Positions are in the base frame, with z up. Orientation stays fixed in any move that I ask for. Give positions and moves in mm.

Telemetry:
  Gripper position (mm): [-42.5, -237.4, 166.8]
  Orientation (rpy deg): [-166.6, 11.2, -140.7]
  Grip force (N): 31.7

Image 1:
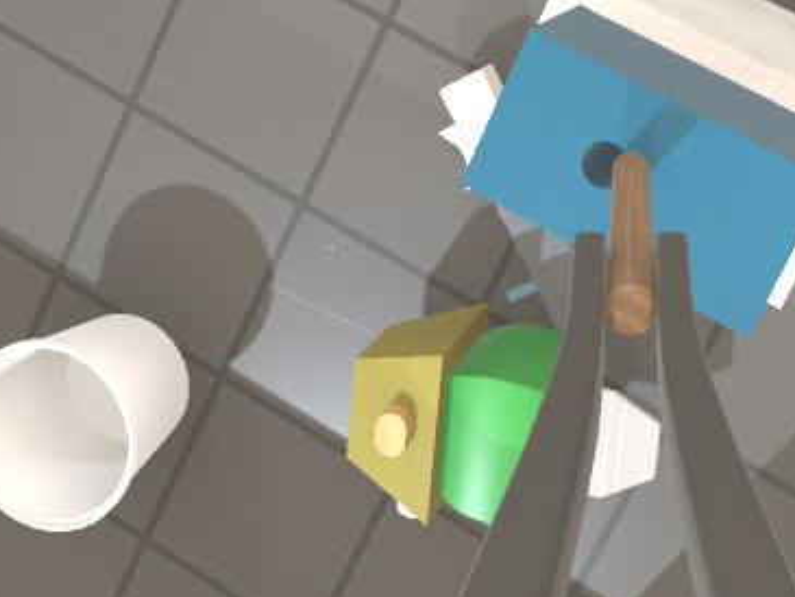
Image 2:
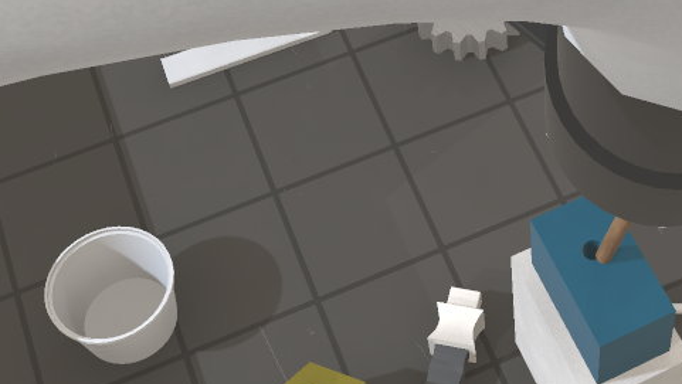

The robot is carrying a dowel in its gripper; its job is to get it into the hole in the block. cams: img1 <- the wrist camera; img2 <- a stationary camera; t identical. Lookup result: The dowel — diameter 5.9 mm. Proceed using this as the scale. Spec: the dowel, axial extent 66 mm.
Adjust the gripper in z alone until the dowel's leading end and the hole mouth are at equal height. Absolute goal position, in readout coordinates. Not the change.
[-42.5, -237.4, 166.2]

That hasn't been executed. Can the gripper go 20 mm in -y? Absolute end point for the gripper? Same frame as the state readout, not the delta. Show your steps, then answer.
Now at [-42.5, -237.4, 166.8]
Move by [0.0, -20.0, 0.0]
x: -42.5 + 0.0 = -42.5
y: -237.4 - 20.0 = -257.4
z: 166.8 + 0.0 = 166.8
=> [-42.5, -257.4, 166.8]
